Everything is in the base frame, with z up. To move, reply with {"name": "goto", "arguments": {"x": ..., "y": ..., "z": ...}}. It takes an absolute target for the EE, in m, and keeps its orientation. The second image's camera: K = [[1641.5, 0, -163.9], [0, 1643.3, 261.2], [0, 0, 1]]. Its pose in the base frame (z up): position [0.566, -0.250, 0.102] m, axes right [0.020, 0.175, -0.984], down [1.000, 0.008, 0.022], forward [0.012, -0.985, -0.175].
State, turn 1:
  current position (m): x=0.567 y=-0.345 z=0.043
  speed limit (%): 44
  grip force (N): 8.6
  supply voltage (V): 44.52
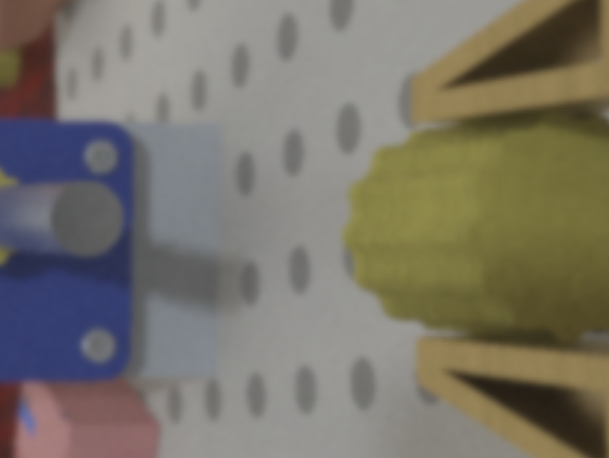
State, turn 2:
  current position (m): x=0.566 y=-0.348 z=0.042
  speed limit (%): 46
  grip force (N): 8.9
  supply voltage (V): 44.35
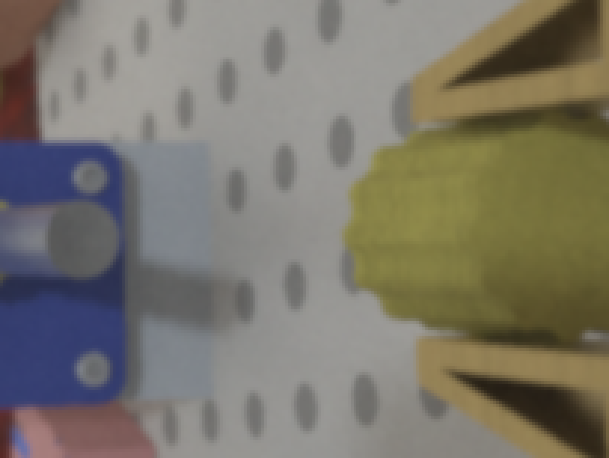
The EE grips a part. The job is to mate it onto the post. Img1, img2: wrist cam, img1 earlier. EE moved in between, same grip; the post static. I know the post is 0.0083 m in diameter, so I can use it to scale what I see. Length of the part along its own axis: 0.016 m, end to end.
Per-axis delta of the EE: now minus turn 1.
x=-0.001 y=-0.003 z=-0.001
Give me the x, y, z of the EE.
x=0.566 y=-0.348 z=0.042
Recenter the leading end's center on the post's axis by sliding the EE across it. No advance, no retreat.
{"name": "goto", "arguments": {"x": 0.566, "y": -0.348, "z": 0.046}}
